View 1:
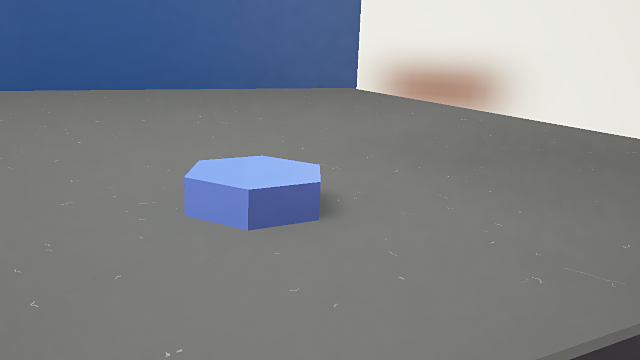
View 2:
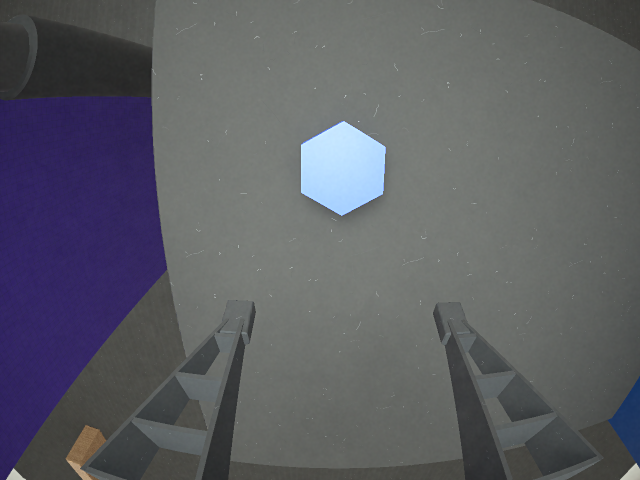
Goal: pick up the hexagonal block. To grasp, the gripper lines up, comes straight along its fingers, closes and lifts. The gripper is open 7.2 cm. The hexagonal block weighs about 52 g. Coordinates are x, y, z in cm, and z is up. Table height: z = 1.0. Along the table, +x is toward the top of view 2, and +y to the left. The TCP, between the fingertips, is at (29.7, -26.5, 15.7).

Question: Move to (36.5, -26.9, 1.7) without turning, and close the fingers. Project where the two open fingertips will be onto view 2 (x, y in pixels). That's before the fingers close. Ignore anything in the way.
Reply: (292, 120) and (389, 122)

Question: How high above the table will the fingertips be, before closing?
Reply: 0.7 cm

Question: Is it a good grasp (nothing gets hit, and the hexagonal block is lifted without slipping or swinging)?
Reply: No.
